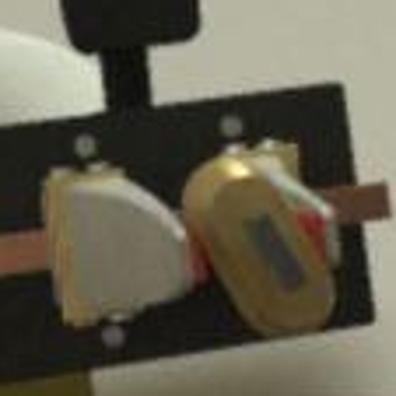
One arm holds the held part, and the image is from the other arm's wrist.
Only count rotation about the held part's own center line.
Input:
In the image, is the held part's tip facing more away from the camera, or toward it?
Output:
Toward
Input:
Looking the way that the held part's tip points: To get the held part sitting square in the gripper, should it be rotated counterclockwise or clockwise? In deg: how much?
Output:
Counterclockwise, 23°
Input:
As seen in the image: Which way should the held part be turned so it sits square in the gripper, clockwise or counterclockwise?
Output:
Clockwise
